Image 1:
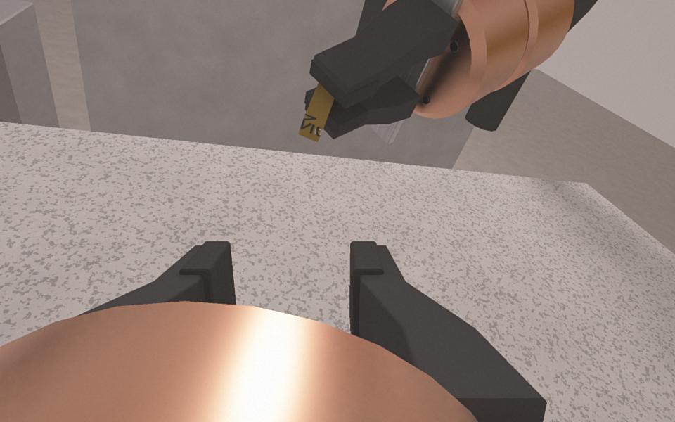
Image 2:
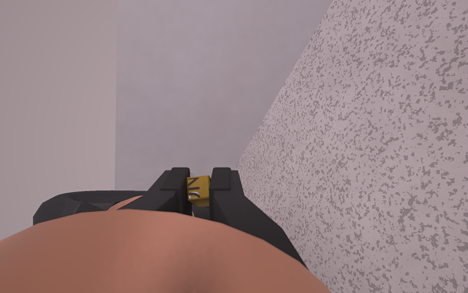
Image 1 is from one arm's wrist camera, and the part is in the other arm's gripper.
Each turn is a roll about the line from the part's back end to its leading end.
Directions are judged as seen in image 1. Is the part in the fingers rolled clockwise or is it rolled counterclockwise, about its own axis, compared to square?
Clockwise
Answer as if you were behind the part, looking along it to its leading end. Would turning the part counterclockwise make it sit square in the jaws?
No
